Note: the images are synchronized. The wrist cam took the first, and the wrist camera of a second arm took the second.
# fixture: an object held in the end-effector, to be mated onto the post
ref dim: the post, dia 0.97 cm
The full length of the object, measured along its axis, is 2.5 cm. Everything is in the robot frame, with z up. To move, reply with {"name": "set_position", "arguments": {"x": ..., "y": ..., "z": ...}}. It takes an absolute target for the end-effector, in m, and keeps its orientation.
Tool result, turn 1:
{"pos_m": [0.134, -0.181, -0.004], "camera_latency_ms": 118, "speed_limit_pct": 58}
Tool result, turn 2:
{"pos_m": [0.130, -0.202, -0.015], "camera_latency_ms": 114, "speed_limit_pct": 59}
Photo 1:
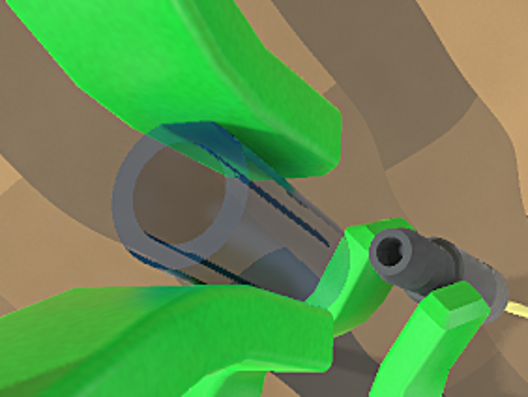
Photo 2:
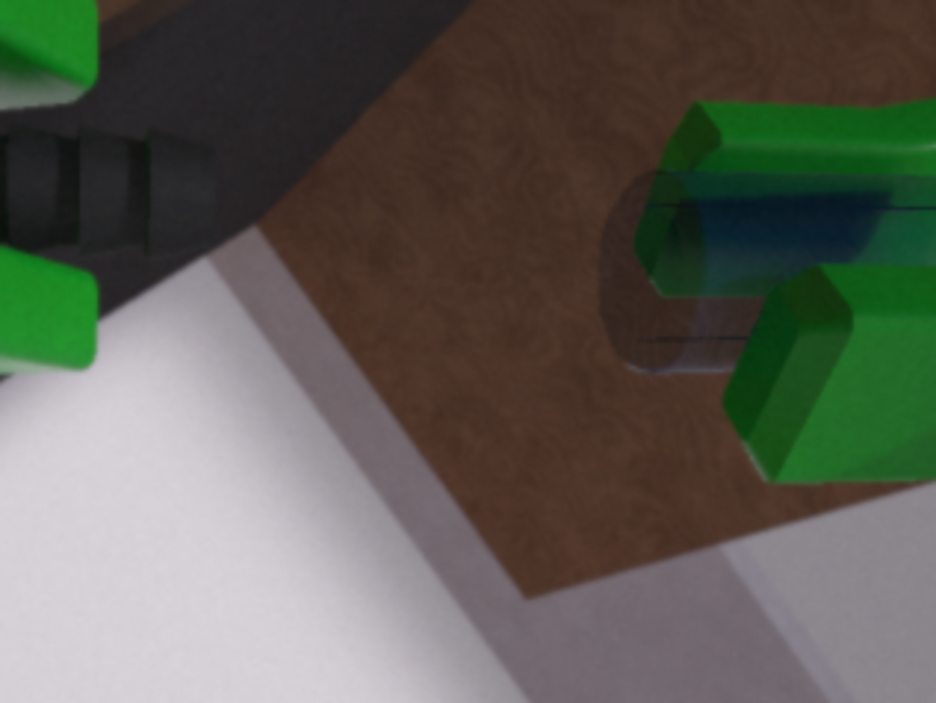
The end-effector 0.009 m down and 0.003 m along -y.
{"name": "set_position", "arguments": {"x": 0.130, "y": -0.205, "z": -0.024}}
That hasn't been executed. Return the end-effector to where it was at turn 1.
{"name": "set_position", "arguments": {"x": 0.134, "y": -0.181, "z": -0.004}}
